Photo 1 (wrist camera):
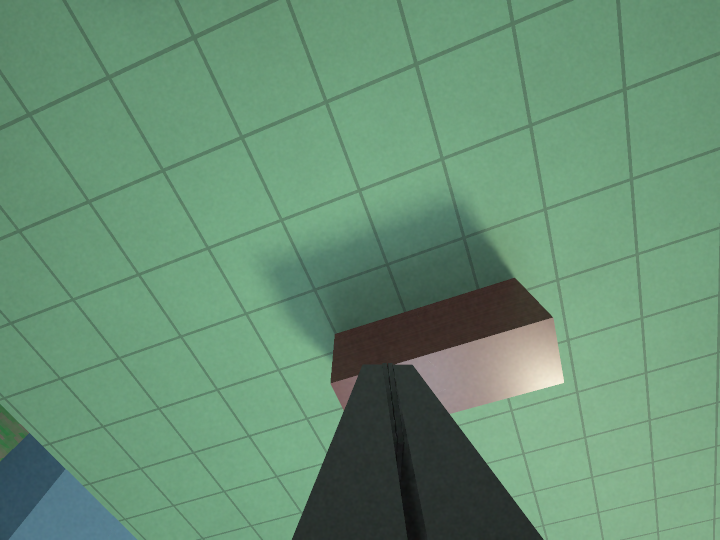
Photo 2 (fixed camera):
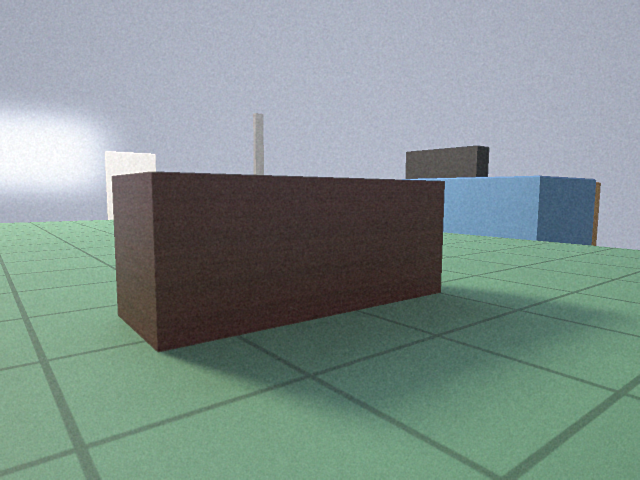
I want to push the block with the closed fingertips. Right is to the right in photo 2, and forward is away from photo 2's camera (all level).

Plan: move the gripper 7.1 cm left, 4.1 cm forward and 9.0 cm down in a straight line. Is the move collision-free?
No.
